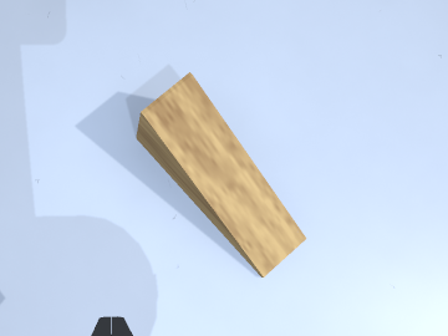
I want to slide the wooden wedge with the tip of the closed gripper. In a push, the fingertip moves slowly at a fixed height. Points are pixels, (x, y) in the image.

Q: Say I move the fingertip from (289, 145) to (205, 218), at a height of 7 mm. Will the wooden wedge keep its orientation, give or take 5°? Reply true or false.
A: false
